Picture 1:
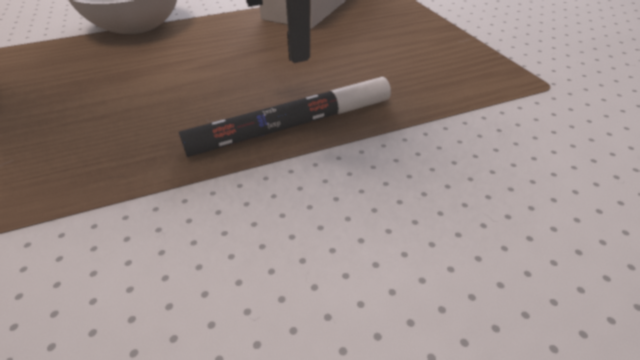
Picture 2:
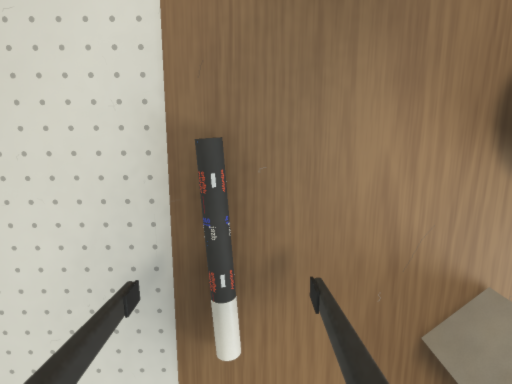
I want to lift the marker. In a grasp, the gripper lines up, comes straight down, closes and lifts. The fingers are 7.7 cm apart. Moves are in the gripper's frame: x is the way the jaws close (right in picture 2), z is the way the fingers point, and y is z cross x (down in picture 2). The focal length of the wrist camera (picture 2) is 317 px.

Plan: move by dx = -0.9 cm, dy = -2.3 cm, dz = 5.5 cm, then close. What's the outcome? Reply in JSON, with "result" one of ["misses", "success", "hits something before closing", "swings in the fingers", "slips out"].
{"result": "success"}
